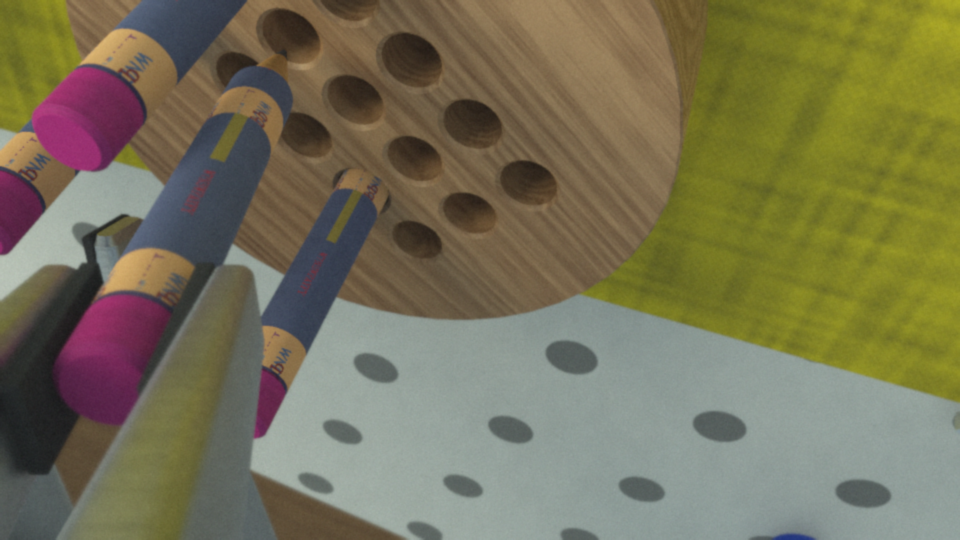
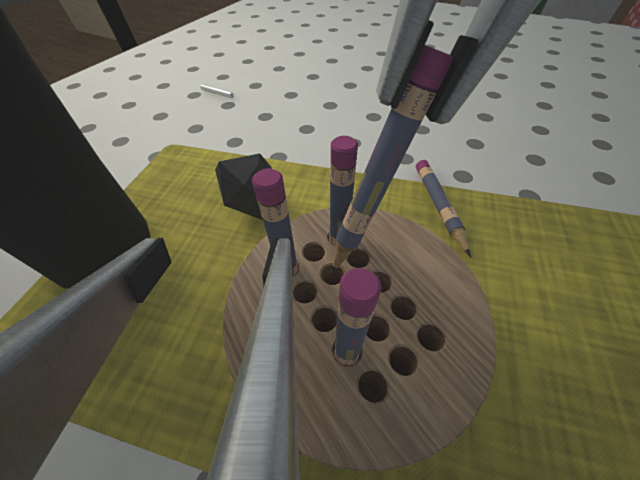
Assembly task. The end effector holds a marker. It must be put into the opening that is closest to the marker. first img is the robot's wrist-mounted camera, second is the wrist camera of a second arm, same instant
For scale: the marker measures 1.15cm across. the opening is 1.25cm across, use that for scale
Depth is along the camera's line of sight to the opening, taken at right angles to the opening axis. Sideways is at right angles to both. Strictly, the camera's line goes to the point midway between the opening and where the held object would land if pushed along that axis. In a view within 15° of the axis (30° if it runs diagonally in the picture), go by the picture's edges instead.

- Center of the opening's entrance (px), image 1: (289, 39)
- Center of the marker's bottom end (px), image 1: (284, 52)
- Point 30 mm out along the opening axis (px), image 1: (221, 131)
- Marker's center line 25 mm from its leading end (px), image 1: (258, 100)
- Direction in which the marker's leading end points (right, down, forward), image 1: [0.00, -0.54, 0.84]
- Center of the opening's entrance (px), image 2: (332, 274)
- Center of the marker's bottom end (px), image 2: (332, 272)
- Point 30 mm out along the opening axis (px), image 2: (333, 241)
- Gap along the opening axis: 3.1 mm
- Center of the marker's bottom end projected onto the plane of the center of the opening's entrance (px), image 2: (332, 275)
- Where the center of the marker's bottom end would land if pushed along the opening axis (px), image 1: (290, 43)
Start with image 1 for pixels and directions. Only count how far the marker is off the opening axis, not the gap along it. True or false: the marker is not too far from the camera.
False
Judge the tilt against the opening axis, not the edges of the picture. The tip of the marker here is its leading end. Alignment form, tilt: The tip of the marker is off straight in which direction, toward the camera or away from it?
The tip is off straight by 21° away from the camera.
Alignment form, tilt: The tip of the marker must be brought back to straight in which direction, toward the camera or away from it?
The tip must be brought back 21° toward the camera.
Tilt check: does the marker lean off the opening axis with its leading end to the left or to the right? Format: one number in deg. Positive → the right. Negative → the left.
-3
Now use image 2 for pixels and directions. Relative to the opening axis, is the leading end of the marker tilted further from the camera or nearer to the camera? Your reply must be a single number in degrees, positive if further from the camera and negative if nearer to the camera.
-14
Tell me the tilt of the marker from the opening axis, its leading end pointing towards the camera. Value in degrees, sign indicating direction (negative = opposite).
14
